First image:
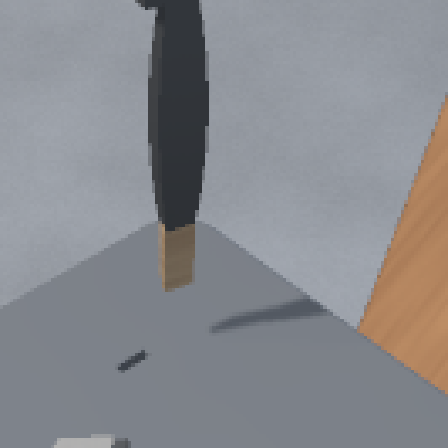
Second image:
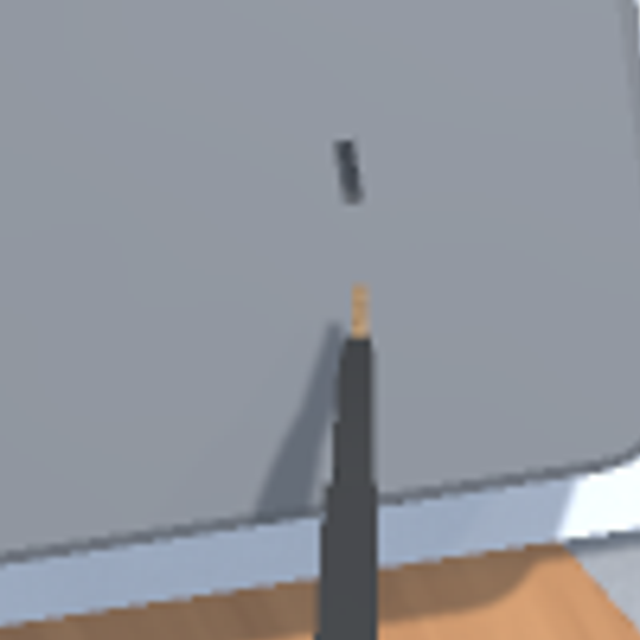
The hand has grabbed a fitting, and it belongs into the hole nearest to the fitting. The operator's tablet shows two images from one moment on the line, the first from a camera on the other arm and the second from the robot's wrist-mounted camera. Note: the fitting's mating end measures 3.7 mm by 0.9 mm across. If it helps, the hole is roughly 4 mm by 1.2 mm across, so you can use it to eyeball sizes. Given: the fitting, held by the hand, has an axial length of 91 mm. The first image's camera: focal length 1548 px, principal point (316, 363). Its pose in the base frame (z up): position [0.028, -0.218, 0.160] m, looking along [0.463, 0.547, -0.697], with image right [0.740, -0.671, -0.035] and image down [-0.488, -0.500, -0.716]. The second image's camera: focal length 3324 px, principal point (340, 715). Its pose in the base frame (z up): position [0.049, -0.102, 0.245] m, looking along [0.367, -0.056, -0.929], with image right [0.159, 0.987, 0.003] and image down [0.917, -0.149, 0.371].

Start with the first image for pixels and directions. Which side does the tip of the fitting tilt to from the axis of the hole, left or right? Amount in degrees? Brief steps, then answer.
Tip at (177, 285)
30 mm back along its center line: (178, 48)
If it were straight, that would be at (147, 54)
The difference has a component of 31.6 px right
At about 10.18 px/mm, that's 31.6 / 10.18 = 3.1 mm
Its tail end leans asin(3.1 / 30) = 6° that way, so its tip points left
Final answer: left, 6 degrees
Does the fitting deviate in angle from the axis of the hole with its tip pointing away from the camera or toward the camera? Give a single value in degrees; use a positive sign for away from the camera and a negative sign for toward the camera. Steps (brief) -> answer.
Tip at (177, 285)
30 mm back along its center line: (178, 48)
If it were straight, that would be at (147, 54)
The difference has a component of 3.4 px away from the camera
At about 5.63 px/mm, that's 3.4 / 5.63 = 0.6 mm
Its tail end leans asin(0.6 / 30) = 1° that way, so its tip points toward the camera
Final answer: -1
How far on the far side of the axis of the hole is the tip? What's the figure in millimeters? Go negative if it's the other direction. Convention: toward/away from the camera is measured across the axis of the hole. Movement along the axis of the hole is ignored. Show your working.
The first image: tip at (177, 285), hole at (133, 360)
The second image: tip at (360, 311), hole at (348, 173)
Let g be the gap along the axis, d the offset away from the first image's camera, and s the offset to the right in the first image
s ≈ 6.1 mm
In the first image it looks 7.4 mm out along the axis: 0.73 g + 0.69 d - 0.02 s = 7.4
In the second image it looks 0.5 mm across the axis (right is positive): 0.91 d - 0.42 s = 0.5
Solving: g = 7.1 mm, d = 3.4 mm
Final answer: 3.4
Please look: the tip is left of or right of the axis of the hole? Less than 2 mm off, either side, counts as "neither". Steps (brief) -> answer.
Tip at (177, 285), hole at (133, 360)
Gap along the axis ≈ 7.2 mm
Pushed straight in, it lands at (183, 332)
Its miss has a component of 54.0 px right
Scale that way ≈ 8.82 px/mm
Offset = 54.0 / 8.82 = 6.1 mm
Final answer: right
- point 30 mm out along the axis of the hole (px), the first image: (97, 142)
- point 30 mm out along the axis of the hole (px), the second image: (351, 295)
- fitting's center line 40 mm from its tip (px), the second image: (349, 592)
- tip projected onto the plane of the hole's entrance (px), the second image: (359, 282)
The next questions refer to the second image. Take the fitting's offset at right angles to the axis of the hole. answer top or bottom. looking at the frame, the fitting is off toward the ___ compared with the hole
bottom
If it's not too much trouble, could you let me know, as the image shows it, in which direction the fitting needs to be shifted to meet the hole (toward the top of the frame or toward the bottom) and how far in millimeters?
Toward the top of the frame, 7.0 mm
